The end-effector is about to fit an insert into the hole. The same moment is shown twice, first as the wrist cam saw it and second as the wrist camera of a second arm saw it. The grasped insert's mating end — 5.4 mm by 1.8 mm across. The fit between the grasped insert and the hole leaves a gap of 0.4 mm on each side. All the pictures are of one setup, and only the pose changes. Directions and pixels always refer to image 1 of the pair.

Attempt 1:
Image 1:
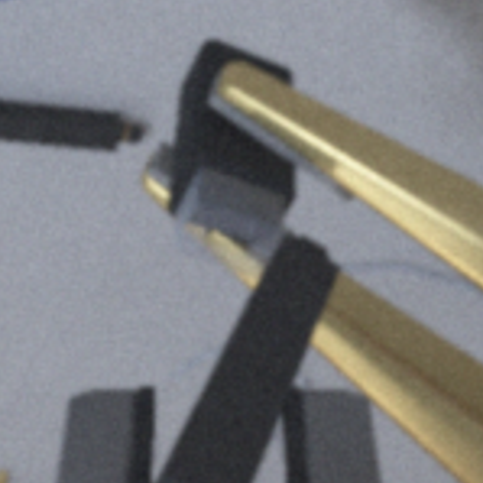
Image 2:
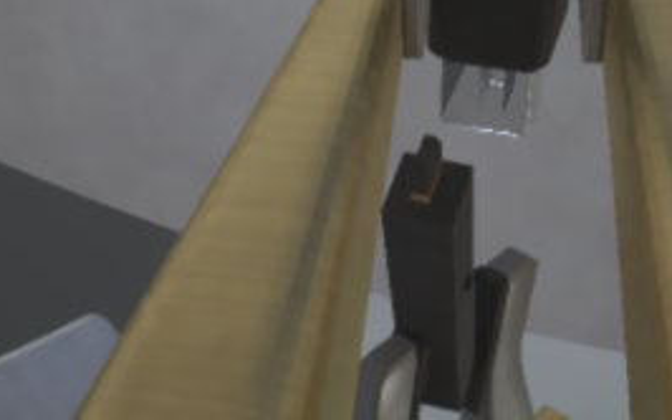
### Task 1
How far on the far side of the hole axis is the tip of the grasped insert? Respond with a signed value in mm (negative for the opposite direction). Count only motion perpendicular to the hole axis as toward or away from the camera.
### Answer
0
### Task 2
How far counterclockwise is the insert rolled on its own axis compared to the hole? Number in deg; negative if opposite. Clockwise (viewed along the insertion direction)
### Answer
1
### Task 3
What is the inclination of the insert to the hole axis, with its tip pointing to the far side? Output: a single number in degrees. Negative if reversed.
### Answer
8
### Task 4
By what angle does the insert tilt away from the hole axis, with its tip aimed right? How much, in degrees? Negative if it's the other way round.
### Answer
15
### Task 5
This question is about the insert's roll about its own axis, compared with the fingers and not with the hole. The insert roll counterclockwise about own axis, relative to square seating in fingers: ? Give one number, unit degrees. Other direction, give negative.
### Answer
-24

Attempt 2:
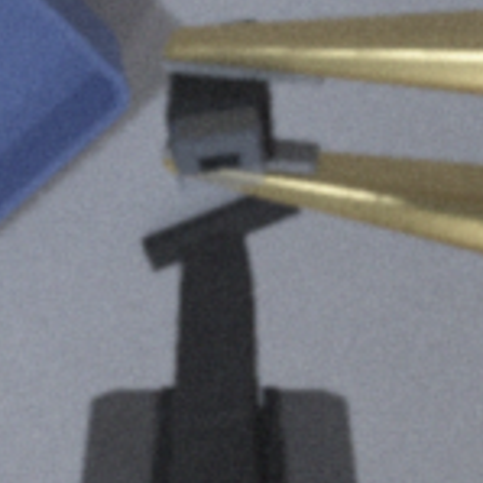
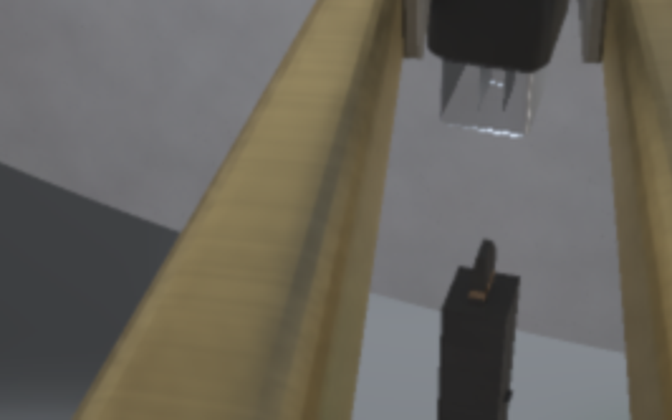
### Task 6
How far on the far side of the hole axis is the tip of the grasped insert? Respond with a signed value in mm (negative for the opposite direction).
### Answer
0
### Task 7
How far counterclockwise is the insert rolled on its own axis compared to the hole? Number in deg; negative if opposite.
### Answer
0
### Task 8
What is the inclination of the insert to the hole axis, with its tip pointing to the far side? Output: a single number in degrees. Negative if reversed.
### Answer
0
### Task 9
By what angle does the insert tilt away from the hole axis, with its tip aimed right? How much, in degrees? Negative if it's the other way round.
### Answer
-1
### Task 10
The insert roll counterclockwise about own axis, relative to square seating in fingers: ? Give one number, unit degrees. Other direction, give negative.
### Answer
9
